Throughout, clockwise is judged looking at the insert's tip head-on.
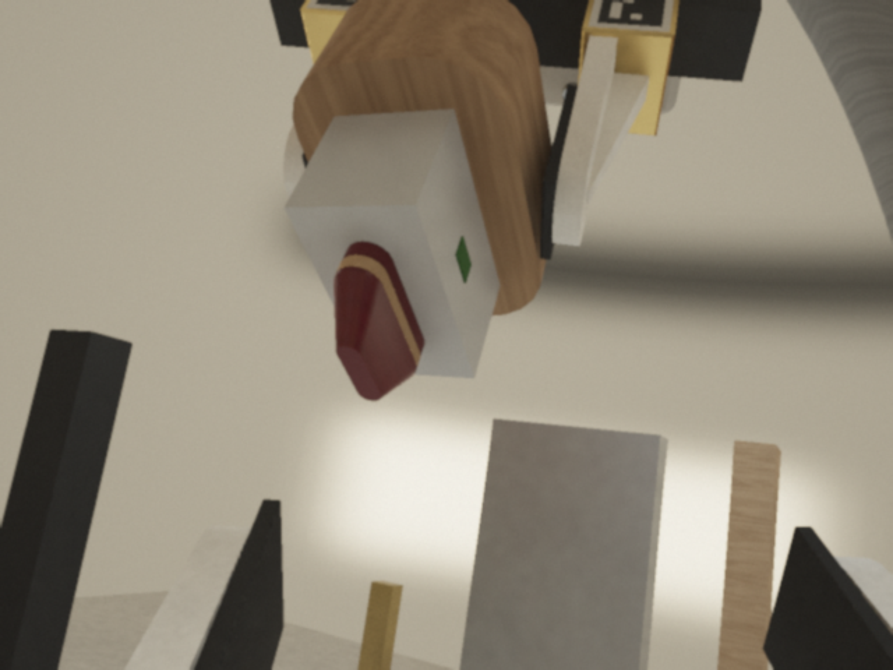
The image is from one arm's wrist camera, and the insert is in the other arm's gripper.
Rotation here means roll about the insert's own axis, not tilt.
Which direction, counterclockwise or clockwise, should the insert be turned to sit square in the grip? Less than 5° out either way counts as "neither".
clockwise
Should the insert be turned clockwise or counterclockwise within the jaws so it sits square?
clockwise
